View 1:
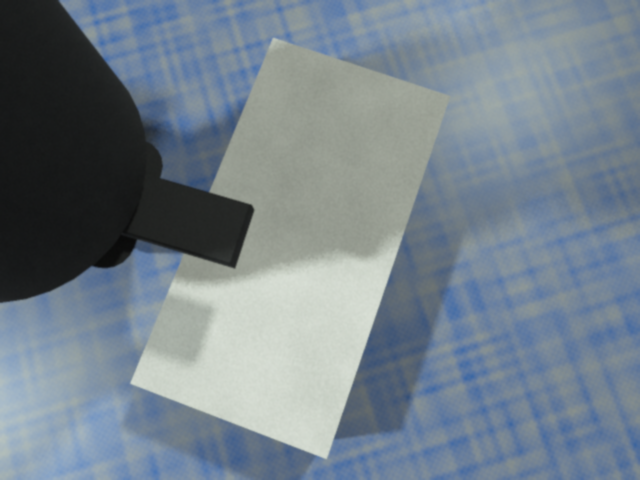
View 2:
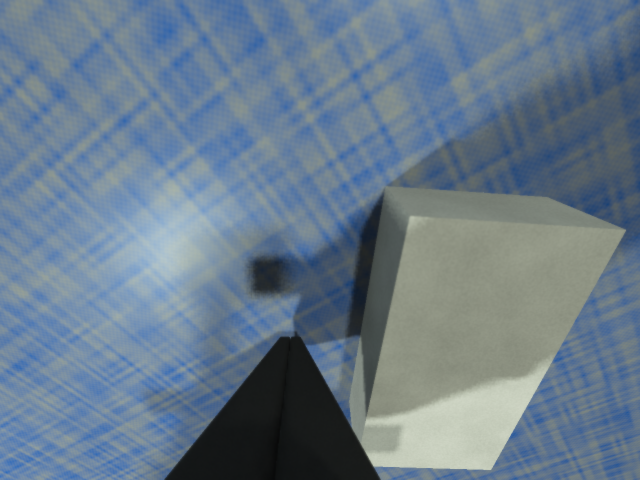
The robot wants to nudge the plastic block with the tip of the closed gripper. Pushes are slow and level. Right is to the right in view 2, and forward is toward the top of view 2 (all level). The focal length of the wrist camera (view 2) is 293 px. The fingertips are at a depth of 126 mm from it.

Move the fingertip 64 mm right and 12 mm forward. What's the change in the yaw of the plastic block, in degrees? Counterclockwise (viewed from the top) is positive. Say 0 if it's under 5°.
0

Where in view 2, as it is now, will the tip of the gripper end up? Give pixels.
(444, 327)

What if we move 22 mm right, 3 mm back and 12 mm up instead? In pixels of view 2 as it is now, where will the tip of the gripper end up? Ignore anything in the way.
(343, 378)
